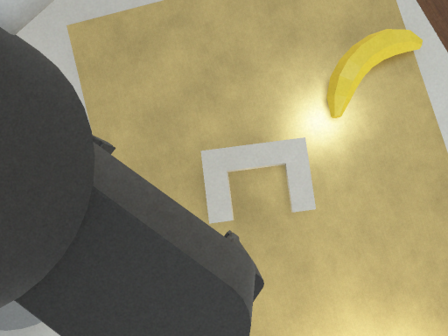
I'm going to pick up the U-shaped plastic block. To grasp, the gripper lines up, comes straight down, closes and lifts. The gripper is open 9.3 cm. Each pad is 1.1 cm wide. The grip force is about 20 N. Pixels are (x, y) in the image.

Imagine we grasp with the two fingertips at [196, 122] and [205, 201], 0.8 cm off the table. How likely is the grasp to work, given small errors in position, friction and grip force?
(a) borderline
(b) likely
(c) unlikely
c
